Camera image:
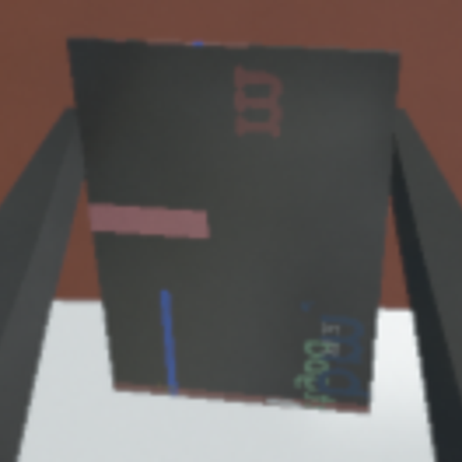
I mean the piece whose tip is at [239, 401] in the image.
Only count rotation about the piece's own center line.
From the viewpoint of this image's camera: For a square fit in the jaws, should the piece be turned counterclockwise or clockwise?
Counterclockwise
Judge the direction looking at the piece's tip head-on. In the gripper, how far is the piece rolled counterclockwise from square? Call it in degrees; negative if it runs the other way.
5
